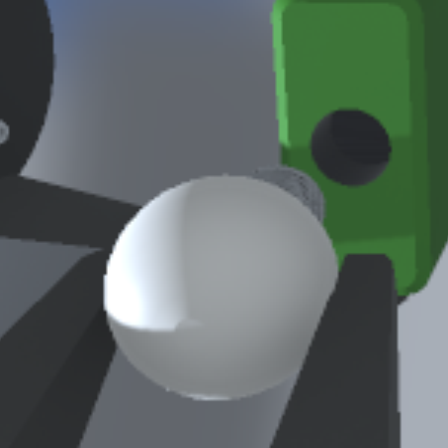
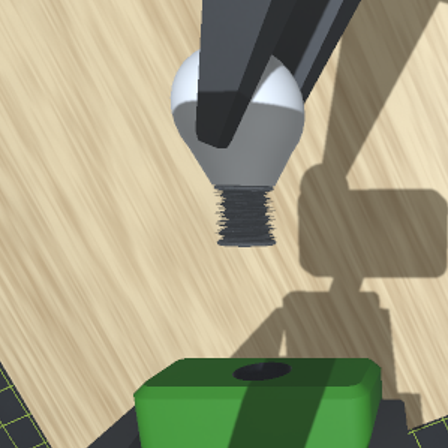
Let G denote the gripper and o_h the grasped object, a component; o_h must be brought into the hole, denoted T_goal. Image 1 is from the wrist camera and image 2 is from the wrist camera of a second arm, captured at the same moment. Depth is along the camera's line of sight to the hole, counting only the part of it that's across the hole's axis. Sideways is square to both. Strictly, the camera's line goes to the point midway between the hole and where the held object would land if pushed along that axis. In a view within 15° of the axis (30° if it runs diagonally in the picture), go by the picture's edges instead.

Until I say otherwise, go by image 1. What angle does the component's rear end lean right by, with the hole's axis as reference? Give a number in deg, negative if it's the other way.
3.3
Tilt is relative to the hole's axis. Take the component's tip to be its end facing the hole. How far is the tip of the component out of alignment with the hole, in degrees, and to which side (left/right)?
3.3 degrees, left
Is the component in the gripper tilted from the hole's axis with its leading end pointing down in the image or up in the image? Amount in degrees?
up, 1.3°
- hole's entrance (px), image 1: [350, 147]
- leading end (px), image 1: [282, 206]
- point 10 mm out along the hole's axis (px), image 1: [334, 166]
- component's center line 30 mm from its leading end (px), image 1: [217, 298]
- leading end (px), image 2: [247, 244]
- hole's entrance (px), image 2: [262, 371]
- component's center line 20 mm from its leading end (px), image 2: [241, 145]
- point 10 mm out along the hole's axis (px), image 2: [258, 327]
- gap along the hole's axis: 28.5 mm
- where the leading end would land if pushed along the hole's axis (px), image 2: [259, 374]
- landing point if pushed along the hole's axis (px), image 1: [337, 147]
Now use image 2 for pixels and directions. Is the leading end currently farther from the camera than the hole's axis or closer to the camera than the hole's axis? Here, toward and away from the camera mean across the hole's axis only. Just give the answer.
closer
